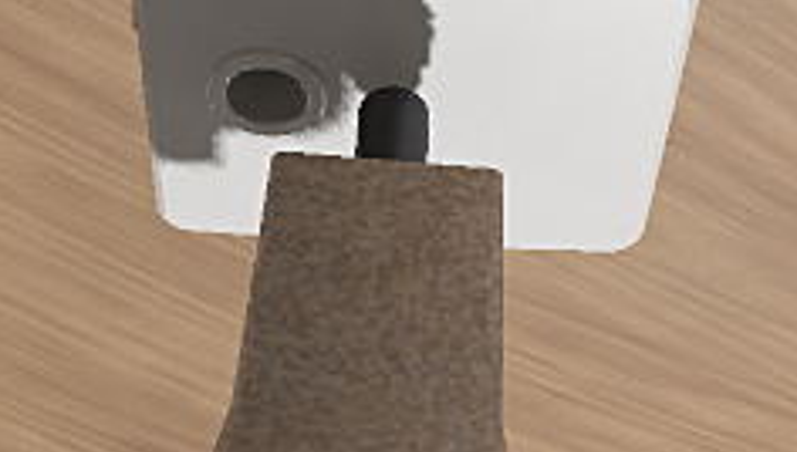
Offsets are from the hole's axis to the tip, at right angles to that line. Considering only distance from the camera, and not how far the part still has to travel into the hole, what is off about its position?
It is too close to the camera
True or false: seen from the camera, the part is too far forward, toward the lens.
True
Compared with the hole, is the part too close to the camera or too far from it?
Too close
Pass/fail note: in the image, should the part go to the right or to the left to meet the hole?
To the left
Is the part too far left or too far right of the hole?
right
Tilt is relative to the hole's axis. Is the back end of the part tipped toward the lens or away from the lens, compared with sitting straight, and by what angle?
Toward the lens, 8°
